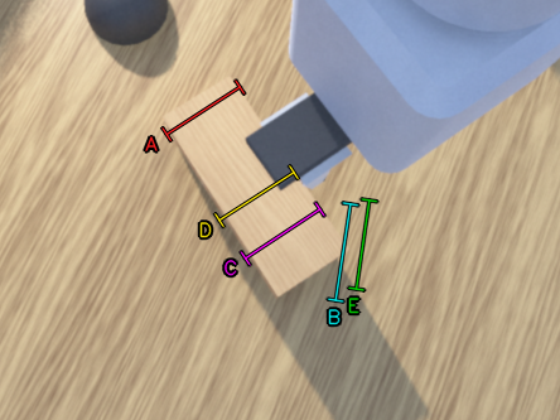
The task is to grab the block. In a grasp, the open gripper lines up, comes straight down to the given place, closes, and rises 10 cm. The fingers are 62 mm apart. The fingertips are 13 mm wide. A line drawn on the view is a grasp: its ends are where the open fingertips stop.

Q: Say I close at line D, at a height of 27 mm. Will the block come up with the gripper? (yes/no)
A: yes
